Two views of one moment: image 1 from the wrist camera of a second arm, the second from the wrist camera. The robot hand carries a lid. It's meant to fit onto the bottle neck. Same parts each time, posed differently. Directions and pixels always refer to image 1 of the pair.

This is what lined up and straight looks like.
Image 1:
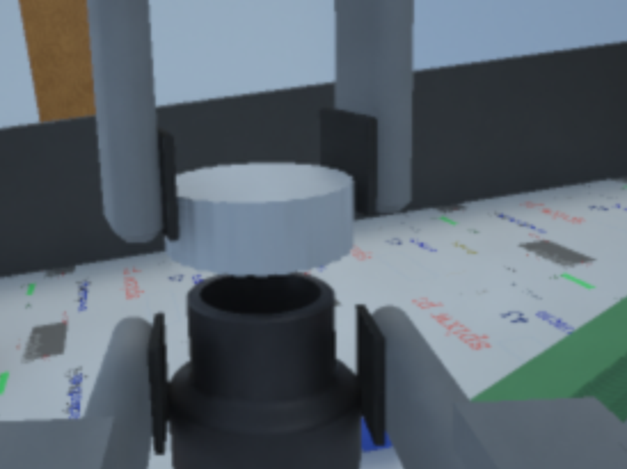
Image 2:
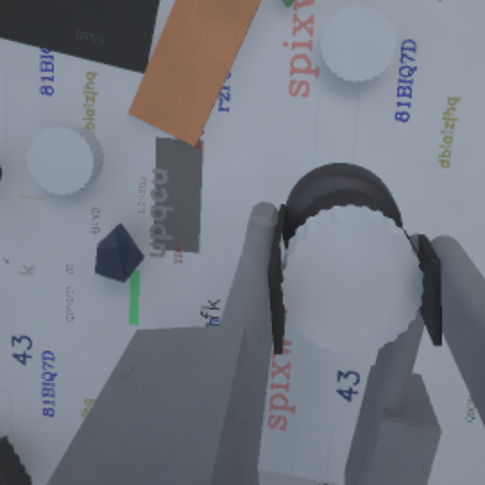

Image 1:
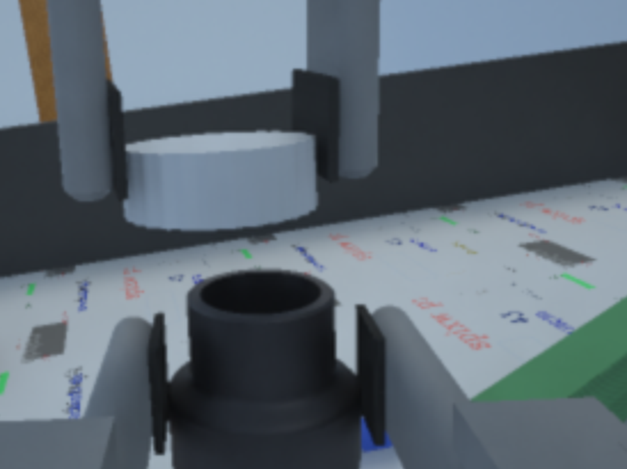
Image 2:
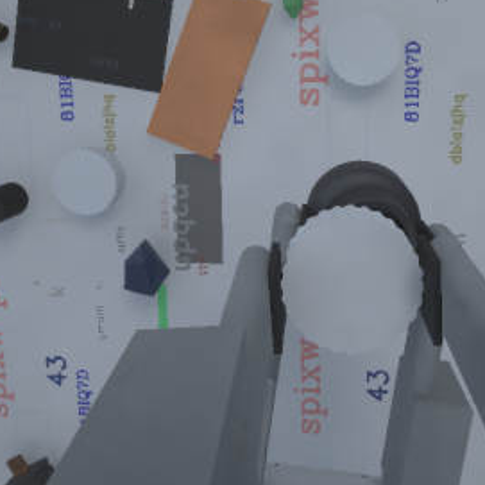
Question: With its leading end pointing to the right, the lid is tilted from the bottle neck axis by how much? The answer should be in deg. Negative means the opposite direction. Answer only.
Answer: 1
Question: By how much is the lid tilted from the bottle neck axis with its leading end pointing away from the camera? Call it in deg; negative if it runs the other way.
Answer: -3
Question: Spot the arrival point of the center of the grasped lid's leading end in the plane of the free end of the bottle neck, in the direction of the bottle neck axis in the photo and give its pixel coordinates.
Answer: [224, 296]
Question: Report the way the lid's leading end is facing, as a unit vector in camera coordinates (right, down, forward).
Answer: [0.06, 0.98, 0.17]
